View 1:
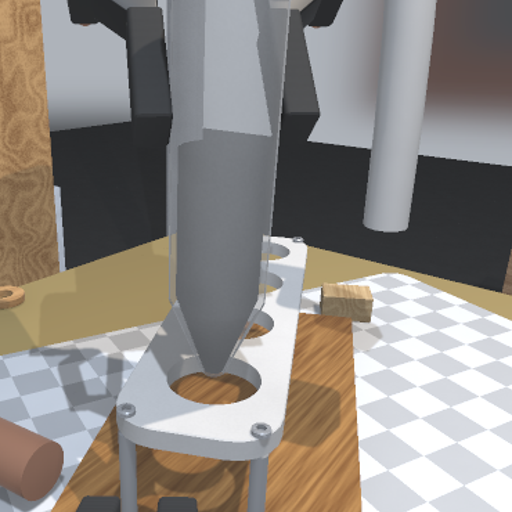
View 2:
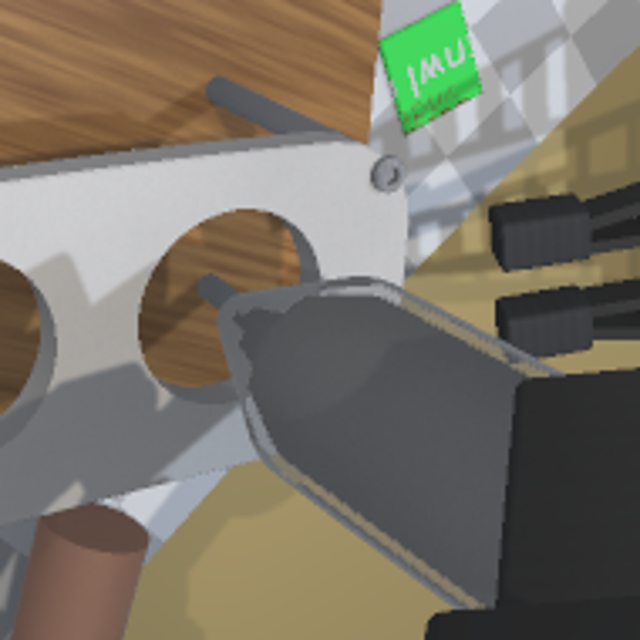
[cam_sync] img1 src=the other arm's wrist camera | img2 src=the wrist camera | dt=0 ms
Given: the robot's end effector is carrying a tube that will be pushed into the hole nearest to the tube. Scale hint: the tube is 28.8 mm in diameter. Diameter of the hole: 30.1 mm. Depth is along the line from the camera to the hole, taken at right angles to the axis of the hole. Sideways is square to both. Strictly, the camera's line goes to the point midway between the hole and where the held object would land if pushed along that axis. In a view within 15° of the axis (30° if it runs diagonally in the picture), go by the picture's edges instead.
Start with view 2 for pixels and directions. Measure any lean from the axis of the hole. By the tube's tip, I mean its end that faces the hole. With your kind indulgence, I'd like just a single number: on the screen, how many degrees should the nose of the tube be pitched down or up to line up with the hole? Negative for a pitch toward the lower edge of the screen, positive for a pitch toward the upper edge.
+3°
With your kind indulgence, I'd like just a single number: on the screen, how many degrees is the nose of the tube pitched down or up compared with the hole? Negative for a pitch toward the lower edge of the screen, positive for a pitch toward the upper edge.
-3°
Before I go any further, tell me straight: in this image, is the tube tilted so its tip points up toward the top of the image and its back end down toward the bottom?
No
